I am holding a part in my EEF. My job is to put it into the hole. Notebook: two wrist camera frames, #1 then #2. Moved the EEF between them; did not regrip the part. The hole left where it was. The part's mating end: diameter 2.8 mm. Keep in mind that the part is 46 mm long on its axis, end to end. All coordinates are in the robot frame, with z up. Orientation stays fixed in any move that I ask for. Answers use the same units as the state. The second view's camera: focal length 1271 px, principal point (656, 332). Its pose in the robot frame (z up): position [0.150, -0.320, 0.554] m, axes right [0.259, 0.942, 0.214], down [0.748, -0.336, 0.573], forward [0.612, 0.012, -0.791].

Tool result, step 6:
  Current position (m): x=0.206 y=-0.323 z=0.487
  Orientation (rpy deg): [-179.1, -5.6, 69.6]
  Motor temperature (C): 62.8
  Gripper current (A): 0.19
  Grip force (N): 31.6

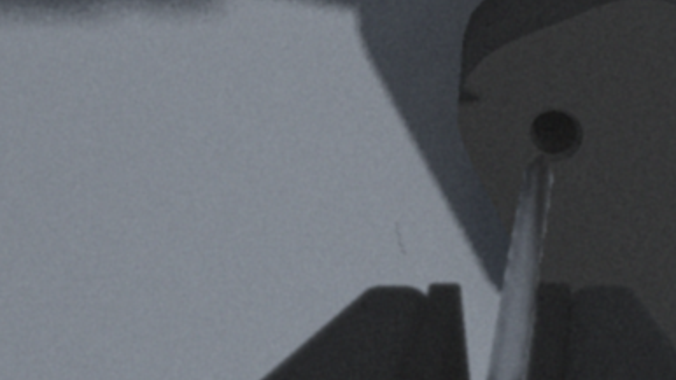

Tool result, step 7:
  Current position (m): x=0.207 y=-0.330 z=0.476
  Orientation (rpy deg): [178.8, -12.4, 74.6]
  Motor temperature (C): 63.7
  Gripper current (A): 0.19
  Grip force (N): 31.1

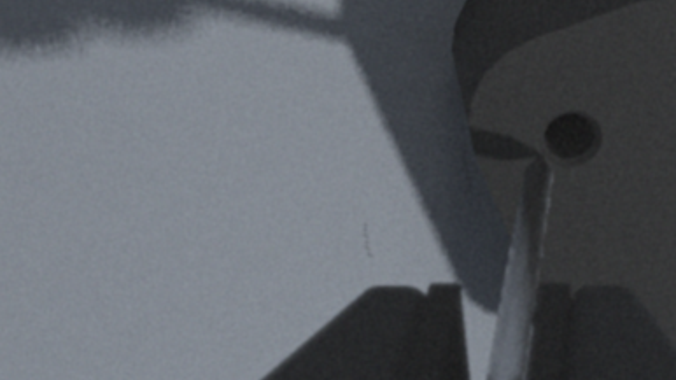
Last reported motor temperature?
63.7 C

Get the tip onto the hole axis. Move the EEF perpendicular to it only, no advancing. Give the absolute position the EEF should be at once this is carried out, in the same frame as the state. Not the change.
x=0.206 y=-0.327 z=0.476

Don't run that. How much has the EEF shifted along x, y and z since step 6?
x=0.001 y=-0.007 z=-0.011
